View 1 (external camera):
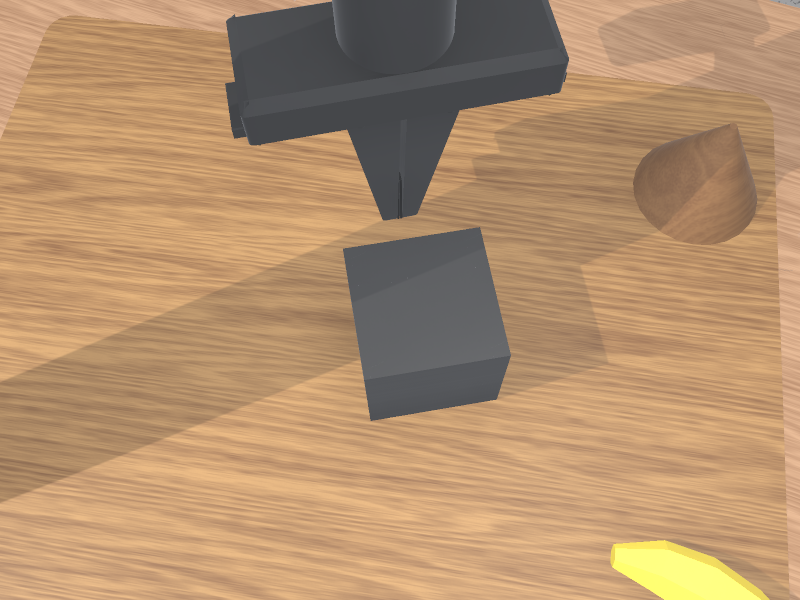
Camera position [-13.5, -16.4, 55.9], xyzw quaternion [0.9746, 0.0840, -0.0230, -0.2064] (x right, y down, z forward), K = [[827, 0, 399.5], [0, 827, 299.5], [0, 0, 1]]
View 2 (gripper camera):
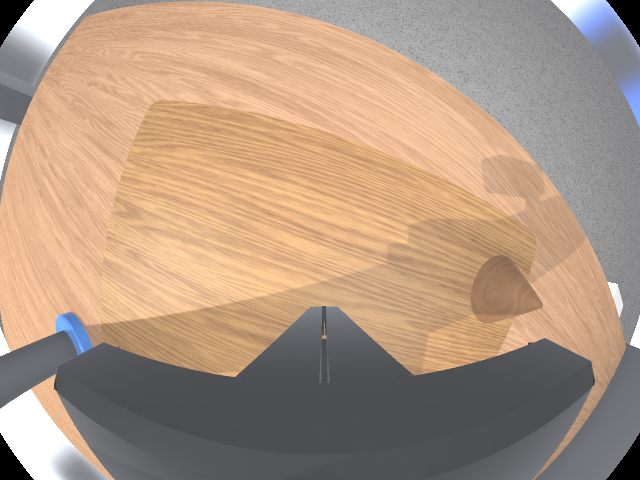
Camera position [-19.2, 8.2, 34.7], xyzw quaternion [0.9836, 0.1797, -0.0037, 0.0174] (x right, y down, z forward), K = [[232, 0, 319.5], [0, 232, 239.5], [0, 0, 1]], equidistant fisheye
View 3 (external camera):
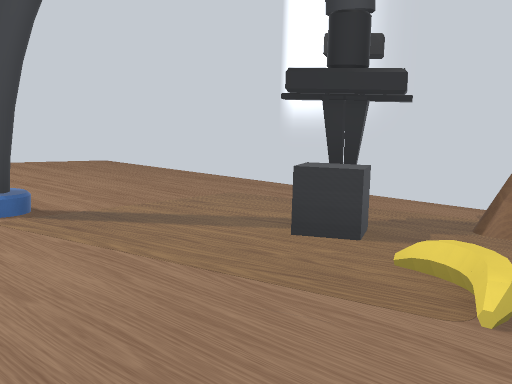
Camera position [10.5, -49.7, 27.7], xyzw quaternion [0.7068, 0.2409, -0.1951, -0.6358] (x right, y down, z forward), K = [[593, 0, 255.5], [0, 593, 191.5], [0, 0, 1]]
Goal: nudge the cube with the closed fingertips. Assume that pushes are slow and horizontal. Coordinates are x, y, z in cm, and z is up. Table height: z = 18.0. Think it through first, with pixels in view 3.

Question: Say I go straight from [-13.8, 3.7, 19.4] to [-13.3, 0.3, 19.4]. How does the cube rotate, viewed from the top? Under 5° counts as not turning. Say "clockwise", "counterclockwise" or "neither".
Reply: Center of mass: [332, 198]
Path: [374, 211] to [364, 215]
Looking along the push, its line passes 2.4 cm left of the center of mass.
Pushing on the left turns it clockwise.
Answer: clockwise
